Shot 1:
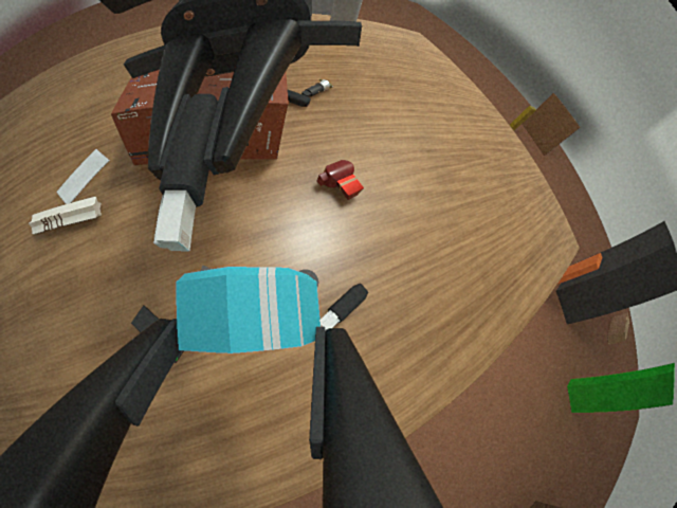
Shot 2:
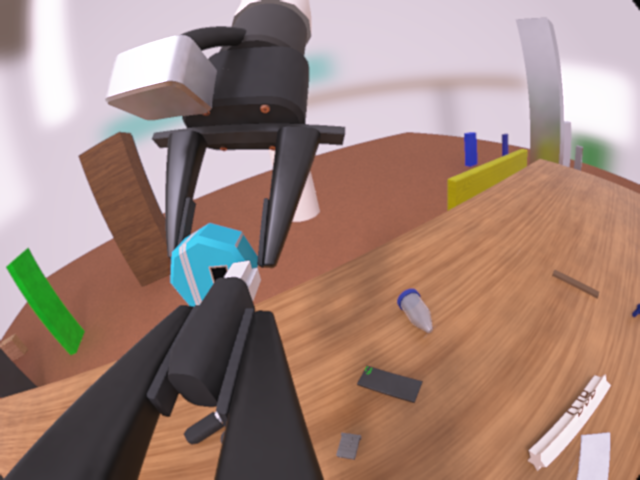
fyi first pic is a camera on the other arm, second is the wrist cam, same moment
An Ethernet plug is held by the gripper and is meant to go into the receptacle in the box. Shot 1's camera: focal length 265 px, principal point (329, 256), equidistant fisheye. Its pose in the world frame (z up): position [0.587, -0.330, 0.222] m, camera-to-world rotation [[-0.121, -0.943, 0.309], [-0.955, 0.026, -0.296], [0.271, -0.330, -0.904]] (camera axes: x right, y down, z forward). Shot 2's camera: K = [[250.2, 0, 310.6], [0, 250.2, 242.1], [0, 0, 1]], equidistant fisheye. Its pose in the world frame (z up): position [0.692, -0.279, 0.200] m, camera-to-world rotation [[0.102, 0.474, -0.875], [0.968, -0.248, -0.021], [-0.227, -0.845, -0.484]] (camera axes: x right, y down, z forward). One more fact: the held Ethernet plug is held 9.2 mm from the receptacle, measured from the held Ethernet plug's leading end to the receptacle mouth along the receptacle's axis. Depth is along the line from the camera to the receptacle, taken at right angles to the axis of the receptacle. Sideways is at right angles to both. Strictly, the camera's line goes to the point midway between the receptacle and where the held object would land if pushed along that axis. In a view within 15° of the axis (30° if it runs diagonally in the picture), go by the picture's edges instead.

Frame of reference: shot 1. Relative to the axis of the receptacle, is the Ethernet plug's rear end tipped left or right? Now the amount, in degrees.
Right, 4 degrees

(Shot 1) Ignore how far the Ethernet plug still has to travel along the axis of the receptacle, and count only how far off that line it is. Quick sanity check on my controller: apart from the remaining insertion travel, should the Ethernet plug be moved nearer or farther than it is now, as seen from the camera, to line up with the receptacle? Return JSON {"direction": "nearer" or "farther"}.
{"direction": "farther"}

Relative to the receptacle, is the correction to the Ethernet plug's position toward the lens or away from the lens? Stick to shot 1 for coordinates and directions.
Away from the lens

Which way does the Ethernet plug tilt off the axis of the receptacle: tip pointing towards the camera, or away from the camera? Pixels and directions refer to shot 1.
Away

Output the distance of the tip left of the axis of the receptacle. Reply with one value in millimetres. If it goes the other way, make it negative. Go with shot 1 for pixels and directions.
+14.9

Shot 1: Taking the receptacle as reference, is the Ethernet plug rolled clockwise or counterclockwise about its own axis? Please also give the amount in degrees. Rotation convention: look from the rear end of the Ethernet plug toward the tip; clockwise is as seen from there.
Counterclockwise, 6 degrees

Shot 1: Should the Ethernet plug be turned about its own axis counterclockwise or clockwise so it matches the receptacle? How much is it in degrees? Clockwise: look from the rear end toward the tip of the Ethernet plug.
Clockwise, 6 degrees

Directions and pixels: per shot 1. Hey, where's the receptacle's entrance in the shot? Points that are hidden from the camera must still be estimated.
(223, 279)

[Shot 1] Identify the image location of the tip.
(173, 246)

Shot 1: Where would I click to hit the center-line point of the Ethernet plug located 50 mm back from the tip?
(204, 109)

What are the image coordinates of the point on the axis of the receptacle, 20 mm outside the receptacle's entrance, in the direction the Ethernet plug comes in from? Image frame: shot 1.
(223, 214)

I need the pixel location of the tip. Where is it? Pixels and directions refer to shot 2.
(245, 275)

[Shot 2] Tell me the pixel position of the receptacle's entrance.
(221, 279)

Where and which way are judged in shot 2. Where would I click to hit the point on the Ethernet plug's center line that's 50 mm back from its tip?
(196, 383)

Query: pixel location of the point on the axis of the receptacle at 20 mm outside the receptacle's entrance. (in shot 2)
(209, 307)

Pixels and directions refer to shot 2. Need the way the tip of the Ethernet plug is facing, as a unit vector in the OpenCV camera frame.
[0.01, -0.37, 0.93]

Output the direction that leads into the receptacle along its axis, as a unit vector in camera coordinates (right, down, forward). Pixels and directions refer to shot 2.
[-0.08, -0.38, 0.92]

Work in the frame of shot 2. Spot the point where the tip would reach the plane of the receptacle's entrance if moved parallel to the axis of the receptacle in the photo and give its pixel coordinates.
(249, 264)

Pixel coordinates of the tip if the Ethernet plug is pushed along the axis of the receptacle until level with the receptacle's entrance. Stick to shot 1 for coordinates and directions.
(172, 278)

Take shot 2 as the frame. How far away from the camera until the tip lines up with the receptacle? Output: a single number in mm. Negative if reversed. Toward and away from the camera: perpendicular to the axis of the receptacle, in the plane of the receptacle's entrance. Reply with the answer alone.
+12.2

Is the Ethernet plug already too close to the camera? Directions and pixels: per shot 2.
Yes
